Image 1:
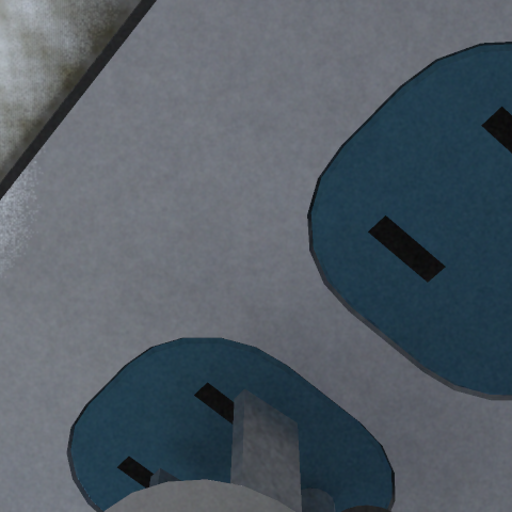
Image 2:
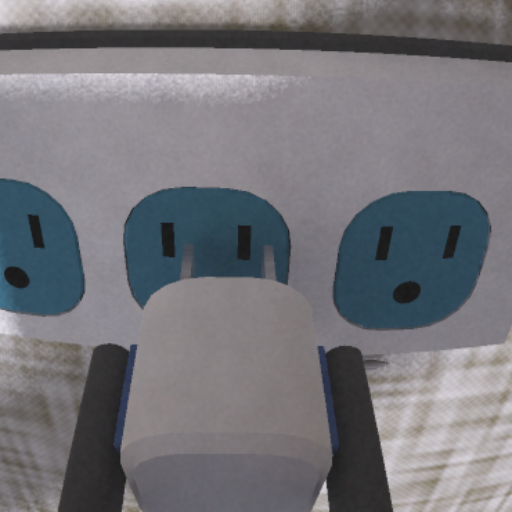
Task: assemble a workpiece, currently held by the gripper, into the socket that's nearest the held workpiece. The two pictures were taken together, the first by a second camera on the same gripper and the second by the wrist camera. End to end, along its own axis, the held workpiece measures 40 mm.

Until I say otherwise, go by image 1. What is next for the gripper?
Swing the workpiece's tail end 7 degrees left and 2 degrees closer to the camera, pivoting on its tip. Move the workpiece 0.0034 m left and 0.0024 m farther from the camera. Then slide it straight in.
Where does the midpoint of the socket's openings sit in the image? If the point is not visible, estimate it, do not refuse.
(228, 476)
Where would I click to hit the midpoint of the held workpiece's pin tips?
(264, 473)
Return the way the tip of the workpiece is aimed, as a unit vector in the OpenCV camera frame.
[0.01, -0.49, 0.87]
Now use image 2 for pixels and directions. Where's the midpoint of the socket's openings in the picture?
(206, 266)
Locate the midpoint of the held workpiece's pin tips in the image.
(228, 278)
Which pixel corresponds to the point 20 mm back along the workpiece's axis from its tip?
(227, 375)
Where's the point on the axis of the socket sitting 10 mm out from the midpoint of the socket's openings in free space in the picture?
(201, 304)
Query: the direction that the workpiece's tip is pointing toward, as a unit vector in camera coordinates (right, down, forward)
[0.01, -0.49, 0.87]
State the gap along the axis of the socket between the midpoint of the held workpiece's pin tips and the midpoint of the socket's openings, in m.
0.0011
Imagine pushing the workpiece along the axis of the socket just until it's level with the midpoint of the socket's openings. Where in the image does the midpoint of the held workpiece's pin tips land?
(228, 274)
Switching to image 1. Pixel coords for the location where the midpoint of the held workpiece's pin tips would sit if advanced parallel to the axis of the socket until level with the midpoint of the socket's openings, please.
(265, 465)
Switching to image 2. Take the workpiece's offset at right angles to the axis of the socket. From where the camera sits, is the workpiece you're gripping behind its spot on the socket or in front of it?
Behind
